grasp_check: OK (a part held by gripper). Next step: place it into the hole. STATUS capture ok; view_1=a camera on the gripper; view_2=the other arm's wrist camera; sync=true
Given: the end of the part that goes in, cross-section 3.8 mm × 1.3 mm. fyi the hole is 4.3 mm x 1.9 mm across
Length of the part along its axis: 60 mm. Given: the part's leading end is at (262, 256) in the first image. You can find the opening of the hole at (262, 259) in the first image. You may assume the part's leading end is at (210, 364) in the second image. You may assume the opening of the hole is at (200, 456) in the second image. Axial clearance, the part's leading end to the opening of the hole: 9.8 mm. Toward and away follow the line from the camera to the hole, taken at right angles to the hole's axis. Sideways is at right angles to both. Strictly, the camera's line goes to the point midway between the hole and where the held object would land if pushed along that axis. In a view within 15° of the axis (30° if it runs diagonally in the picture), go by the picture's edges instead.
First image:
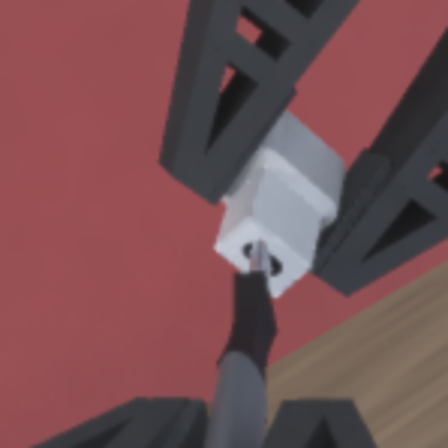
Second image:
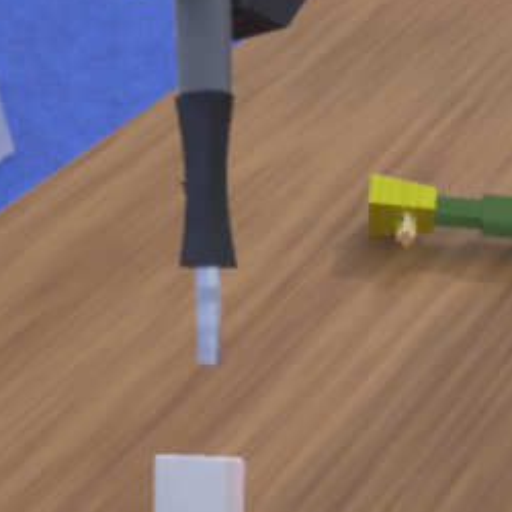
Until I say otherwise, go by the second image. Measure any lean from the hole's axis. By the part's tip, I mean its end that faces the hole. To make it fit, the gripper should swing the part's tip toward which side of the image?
Left
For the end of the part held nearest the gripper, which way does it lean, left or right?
left
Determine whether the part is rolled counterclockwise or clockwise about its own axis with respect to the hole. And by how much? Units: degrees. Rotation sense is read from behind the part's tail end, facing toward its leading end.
Clockwise, 38.7°
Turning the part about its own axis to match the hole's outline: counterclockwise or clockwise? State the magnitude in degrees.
Counterclockwise, 38.7°
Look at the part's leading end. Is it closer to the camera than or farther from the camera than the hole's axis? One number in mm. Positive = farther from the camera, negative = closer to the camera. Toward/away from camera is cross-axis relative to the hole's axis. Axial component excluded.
-6
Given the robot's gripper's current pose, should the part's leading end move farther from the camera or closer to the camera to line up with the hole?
Farther
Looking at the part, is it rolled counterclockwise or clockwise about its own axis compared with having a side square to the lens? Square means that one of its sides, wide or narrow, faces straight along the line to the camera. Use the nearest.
Counterclockwise
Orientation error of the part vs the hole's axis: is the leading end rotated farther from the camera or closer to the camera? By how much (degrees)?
Farther, 6.7°
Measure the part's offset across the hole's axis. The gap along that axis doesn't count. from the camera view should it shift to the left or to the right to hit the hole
to the left
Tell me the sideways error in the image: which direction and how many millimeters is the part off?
Right, 1 mm
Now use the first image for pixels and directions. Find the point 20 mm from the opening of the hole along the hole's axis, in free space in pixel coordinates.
(234, 367)
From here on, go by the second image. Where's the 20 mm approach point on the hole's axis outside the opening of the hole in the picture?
(202, 275)
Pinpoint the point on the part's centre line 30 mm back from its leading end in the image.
(203, 60)
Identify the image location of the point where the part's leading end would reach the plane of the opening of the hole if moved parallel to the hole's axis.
(209, 456)
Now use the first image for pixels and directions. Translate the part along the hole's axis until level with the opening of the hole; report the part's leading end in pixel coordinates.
(275, 207)
